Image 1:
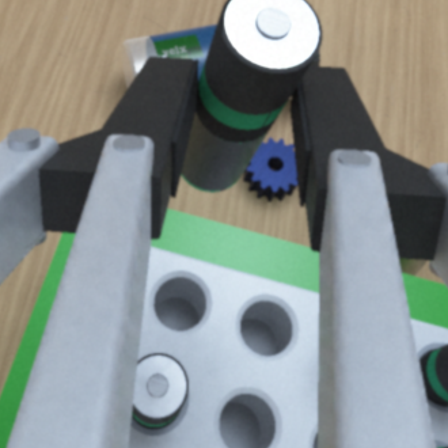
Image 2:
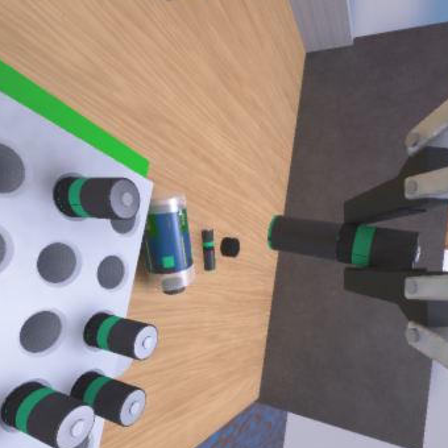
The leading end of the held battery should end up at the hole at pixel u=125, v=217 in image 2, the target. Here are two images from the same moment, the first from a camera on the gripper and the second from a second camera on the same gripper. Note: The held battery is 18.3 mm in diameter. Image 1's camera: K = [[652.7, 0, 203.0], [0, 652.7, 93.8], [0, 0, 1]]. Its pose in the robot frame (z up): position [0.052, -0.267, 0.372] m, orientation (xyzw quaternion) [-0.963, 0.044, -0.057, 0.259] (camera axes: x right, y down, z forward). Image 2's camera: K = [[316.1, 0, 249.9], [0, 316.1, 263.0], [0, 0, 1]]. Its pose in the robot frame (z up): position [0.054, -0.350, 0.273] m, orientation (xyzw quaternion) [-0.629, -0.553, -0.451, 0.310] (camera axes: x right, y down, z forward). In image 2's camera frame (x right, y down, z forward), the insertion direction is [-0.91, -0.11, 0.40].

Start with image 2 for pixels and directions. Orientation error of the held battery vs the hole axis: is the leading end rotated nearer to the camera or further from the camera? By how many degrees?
further, 4°

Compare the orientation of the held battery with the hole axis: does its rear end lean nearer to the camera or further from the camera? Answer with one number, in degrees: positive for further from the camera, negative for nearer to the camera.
-4

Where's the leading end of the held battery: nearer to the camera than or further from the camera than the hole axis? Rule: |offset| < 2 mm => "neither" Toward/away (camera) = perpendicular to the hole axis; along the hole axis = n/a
further

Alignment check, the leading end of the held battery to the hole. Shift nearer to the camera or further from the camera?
nearer

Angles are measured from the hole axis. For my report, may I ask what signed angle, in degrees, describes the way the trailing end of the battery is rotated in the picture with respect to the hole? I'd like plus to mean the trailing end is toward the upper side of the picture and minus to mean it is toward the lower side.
-4°

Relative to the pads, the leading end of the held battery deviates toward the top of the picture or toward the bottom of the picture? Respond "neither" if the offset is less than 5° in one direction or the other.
up

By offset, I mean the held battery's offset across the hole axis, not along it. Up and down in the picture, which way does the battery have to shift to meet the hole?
Up
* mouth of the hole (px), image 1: (180, 302)
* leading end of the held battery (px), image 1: (210, 159)
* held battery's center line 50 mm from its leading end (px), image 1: (252, 67)
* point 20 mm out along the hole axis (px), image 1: (183, 288)
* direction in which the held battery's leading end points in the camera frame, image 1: [-0.16, 0.44, 0.88]
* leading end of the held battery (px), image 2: (274, 232)
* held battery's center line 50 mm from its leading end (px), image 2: (378, 248)
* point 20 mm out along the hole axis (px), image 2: (153, 219)
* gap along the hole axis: 83.6 mm
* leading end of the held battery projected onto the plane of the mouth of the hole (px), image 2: (147, 223)
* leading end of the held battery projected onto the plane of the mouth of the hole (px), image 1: (188, 253)
